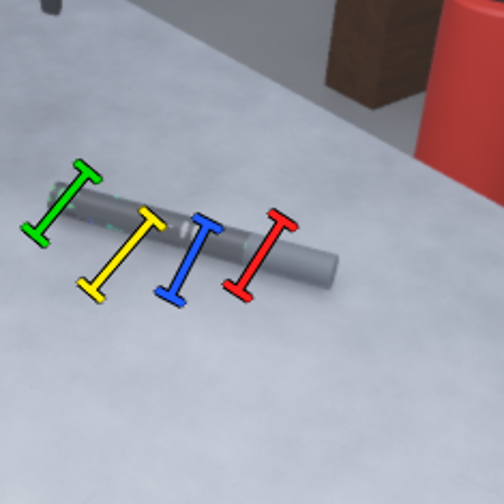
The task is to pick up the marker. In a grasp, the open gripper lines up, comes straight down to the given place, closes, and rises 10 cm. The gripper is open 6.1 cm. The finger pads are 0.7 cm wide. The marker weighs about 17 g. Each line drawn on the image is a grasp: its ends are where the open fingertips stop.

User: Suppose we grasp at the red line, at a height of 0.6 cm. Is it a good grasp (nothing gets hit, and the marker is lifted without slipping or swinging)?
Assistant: Yes
